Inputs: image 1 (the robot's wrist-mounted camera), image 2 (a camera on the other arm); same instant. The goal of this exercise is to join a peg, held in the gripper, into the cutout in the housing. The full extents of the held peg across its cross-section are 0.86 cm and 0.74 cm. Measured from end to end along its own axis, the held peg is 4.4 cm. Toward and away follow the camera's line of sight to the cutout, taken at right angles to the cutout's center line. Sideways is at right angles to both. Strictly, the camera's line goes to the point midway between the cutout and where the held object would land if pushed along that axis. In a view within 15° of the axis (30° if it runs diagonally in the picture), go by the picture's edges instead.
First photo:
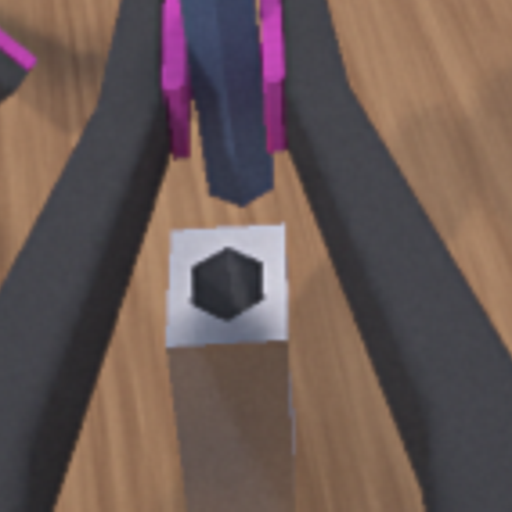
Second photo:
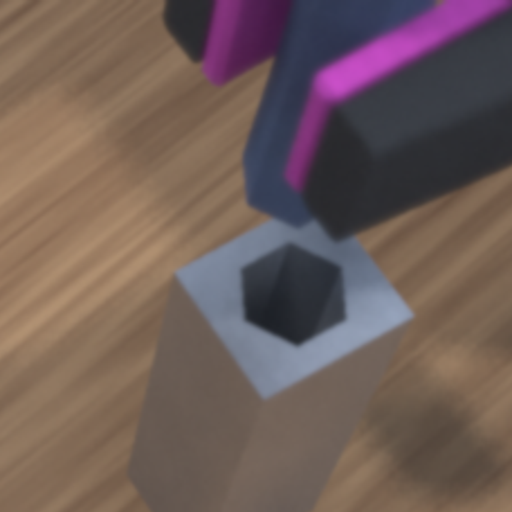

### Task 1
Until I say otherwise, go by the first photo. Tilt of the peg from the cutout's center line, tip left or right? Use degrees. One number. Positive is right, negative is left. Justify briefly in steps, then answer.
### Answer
Tip at (241, 176)
20 mm back along its center line: (225, 54)
If it were straight, that would be at (232, 54)
The difference has a component of 7.2 px left
At about 9.56 px/mm, that's 7.2 / 9.56 = 0.8 mm
Its back end leans asin(0.8 / 20) = 2° that way, so its tip points right
So: 2
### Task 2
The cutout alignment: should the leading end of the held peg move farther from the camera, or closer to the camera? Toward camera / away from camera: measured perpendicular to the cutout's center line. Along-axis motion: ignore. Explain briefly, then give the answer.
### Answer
The first photo: tip at (241, 176), cutout at (227, 283)
The second photo: tip at (292, 179), cutout at (293, 293)
Let g be the gap along the axis, d the offset away from the first photo's camera, and s the offset to the right in the first photo
s ≈ 2.5 mm
In the first photo it looks 10.8 mm out along the axis: 0.56 g + 0.83 d - 0.01 s = 10.8
In the second photo it looks 8.0 mm out along the axis: 0.48 g - 0.73 d + 0.49 s = 8.0
Solving: g = 16.8 mm, d = 1.7 mm
So: Closer
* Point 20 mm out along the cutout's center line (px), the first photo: (218, 173)
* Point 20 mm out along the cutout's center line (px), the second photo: (340, 169)
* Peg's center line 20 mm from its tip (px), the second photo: (351, 30)
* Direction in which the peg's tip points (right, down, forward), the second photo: [0.01, 0.30, 0.95]
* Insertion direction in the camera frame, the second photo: [0.03, 0.33, 0.94]
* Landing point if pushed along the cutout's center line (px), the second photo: (258, 282)
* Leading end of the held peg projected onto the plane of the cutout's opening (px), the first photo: (247, 267)
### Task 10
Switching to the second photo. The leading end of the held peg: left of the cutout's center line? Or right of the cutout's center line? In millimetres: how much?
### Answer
Left, 3.1 mm
